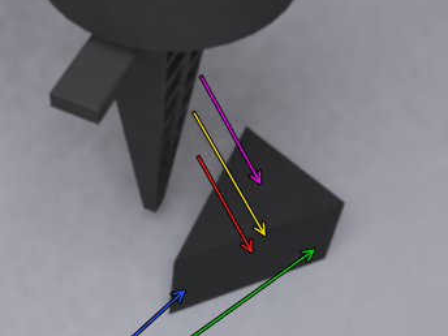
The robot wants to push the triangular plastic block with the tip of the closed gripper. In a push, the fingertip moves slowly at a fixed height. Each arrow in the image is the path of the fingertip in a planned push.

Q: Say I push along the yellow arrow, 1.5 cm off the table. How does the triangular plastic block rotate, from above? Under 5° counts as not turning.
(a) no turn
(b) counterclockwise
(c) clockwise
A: c

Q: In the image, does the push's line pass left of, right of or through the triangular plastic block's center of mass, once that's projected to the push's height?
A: Right of it

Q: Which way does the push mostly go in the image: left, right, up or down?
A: down

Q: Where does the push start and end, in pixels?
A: From [193, 112] to [264, 234]
